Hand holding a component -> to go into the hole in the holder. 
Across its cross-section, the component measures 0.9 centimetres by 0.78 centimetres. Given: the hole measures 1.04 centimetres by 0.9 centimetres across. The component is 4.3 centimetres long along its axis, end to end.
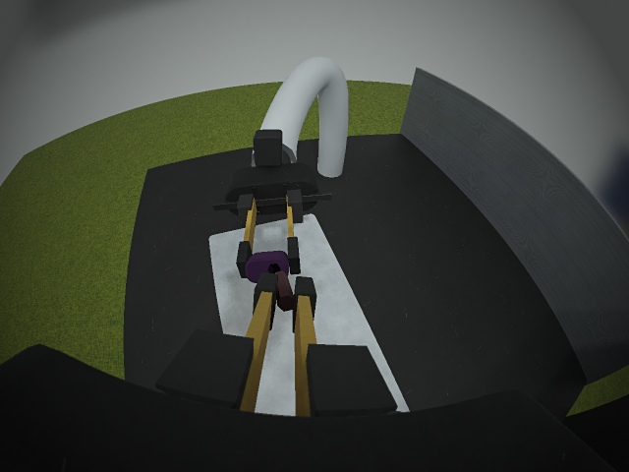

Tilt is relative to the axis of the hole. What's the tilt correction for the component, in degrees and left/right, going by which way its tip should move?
7° right
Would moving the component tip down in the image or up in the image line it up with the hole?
Down
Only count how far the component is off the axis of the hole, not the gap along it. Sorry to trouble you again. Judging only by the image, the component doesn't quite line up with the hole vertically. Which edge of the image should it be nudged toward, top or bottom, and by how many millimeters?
Bottom, 2.7 mm
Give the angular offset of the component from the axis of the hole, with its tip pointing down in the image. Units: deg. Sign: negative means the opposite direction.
-1
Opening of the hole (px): (274, 269)
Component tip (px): (280, 277)
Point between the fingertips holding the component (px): (285, 293)
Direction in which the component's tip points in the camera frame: [-0.17, -0.13, 0.98]
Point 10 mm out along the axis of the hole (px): (273, 273)
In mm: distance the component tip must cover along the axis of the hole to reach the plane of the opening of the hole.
Can't tell exactly at this size: probably 21 to 41 mm. A closer look would settle it.
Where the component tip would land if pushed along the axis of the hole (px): (282, 266)
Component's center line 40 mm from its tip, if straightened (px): (276, 300)
